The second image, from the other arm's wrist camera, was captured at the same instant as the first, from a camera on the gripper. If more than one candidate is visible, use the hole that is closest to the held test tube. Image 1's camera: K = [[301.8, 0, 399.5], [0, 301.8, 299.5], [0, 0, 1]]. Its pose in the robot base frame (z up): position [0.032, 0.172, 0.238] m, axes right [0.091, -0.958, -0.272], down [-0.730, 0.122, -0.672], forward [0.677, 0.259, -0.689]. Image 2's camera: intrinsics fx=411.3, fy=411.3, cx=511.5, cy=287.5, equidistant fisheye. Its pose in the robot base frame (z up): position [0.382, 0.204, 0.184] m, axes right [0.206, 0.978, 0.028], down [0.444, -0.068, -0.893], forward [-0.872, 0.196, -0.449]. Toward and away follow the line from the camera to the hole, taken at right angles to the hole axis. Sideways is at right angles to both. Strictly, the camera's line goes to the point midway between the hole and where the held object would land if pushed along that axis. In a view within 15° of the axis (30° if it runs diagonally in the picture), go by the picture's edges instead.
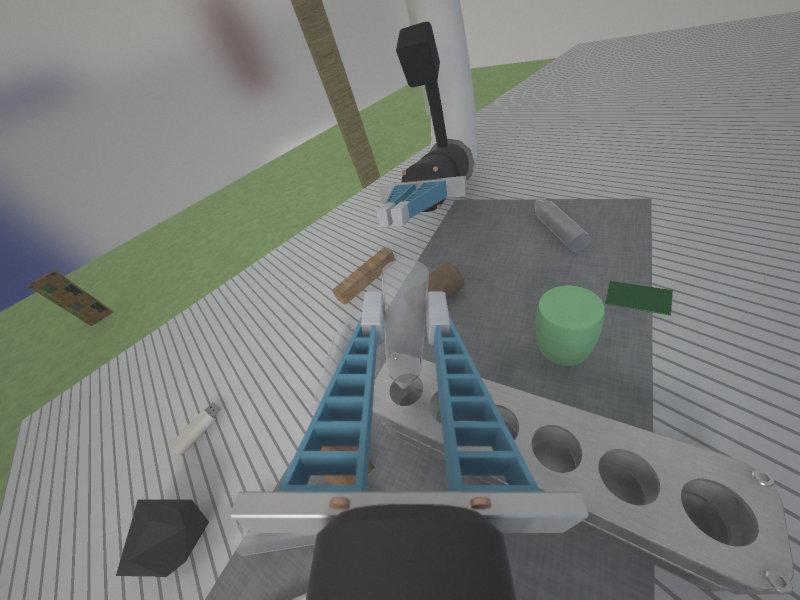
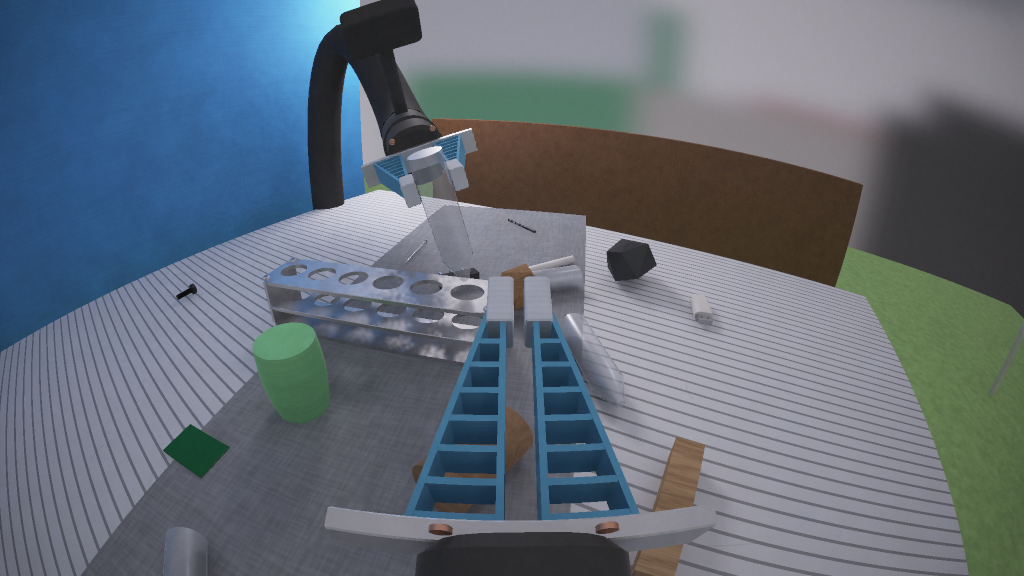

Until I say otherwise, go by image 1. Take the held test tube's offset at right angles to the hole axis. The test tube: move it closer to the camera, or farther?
Farther
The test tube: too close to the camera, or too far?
Too close
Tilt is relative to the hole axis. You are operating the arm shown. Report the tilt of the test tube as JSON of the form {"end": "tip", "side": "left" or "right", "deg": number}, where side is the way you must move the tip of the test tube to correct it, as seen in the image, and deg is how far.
{"end": "tip", "side": "right", "deg": 16}
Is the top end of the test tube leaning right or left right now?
Right
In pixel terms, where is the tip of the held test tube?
(403, 385)
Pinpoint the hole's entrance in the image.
(406, 389)
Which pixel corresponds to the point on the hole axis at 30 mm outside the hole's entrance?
(393, 366)
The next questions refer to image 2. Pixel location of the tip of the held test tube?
(465, 279)
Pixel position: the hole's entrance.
(467, 292)
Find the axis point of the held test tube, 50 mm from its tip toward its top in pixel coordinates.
(444, 215)
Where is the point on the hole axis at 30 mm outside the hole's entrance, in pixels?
(466, 252)
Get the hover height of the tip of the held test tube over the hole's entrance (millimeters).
9.1 mm
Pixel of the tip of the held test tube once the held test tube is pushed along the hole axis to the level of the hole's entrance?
(465, 291)
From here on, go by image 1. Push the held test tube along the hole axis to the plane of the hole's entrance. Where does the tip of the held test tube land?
(407, 391)
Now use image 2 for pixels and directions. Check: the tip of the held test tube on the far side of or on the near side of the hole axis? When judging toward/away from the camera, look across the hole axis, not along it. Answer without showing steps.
far side
